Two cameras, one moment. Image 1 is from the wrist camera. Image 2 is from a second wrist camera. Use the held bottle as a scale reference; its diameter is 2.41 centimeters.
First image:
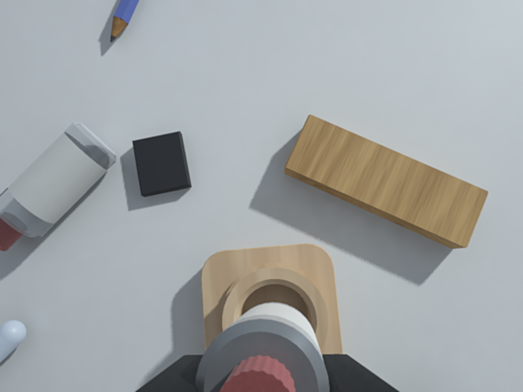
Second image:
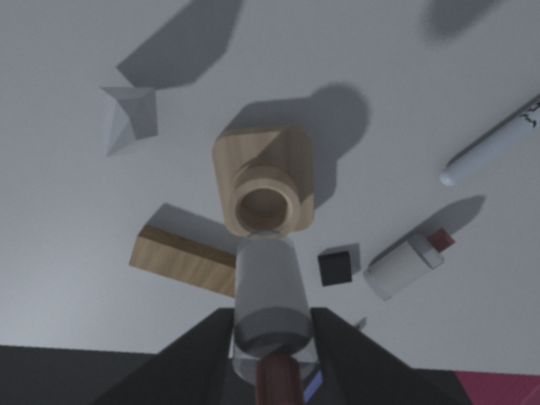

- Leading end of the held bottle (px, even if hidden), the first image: (273, 345)
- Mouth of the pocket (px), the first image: (275, 321)
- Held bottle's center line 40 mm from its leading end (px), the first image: (264, 378)
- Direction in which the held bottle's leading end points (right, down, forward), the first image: [0.07, 0.17, 0.98]
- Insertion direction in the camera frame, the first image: [0.02, 0.16, 0.99]
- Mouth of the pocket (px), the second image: (264, 212)
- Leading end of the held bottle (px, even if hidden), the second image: (265, 250)
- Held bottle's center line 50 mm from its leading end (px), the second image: (277, 368)
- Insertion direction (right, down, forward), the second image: [-0.02, -0.48, 0.88]
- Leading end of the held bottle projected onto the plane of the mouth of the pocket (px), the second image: (265, 208)
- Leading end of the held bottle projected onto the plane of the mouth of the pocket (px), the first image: (273, 327)
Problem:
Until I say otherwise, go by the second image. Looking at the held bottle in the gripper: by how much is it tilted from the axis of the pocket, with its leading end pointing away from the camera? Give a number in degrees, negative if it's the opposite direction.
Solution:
-1
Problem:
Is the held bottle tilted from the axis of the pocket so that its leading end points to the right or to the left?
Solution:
Left
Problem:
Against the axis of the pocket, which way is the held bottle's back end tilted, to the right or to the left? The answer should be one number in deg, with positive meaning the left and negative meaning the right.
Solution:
-3
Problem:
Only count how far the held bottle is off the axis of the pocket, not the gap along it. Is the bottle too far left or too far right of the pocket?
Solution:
right
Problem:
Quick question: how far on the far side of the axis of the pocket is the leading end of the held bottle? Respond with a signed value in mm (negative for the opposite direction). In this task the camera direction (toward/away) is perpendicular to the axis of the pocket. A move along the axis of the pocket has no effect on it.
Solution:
-2
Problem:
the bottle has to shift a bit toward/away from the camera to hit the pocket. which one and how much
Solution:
away, 2 mm
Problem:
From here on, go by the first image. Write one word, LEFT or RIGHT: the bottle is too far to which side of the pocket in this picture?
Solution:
LEFT
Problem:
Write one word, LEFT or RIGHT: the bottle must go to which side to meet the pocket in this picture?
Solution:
RIGHT
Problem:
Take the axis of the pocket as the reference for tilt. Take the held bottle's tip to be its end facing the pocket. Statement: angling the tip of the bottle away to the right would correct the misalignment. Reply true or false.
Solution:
false
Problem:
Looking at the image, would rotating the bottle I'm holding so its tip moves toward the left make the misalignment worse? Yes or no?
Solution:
No
